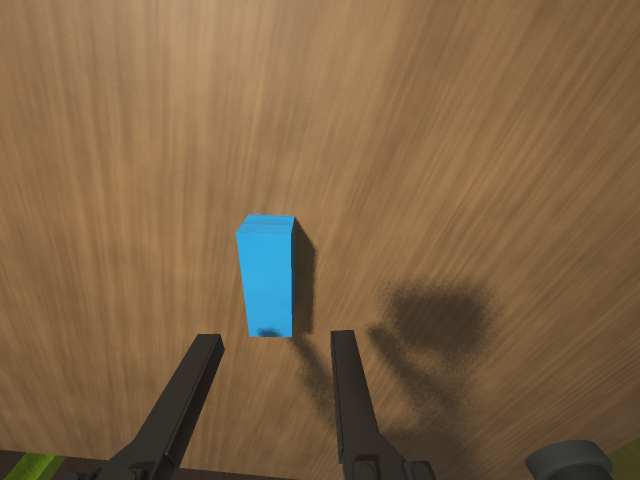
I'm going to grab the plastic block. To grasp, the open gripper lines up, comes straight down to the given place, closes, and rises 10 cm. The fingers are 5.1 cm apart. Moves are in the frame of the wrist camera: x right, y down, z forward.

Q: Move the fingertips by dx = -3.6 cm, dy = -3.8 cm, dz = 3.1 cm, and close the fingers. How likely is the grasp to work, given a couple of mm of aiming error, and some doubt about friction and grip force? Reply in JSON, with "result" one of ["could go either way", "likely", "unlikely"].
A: {"result": "unlikely"}

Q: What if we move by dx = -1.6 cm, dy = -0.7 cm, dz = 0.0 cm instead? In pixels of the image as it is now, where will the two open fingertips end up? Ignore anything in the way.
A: (188, 327) and (296, 324)

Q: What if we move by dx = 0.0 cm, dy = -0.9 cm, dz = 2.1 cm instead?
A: (238, 310) and (328, 307)

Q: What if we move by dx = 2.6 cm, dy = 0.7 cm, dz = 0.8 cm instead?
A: (280, 348) and (380, 345)

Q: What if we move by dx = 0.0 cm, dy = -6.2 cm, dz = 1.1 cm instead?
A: (232, 212) and (329, 210)

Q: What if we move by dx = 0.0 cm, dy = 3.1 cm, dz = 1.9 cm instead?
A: (237, 382) and (329, 380)

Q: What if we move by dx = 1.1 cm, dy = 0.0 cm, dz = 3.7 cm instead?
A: (265, 315) and (345, 313)

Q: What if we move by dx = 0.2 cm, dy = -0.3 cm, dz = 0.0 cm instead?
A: (227, 335) and (334, 332)
